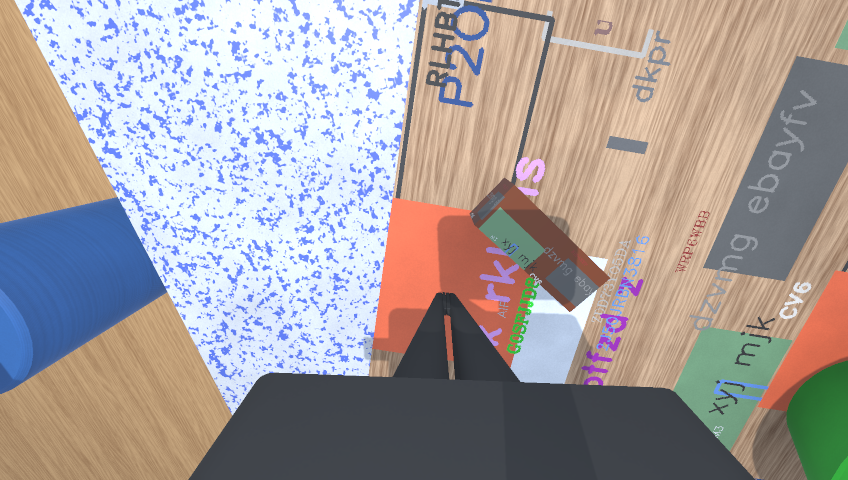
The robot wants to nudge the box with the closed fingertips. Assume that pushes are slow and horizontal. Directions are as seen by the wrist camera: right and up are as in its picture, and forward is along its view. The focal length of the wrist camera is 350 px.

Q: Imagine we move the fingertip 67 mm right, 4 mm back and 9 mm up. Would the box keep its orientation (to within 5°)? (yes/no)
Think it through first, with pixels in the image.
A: The push goes from (445, 295) to (579, 279).
In the image, it goes mostly right.
The center of mass is at (536, 244).
The push's line passes below the center of mass.
Pushing right, below the center of mass, turns it counterclockwise.
Answer: no
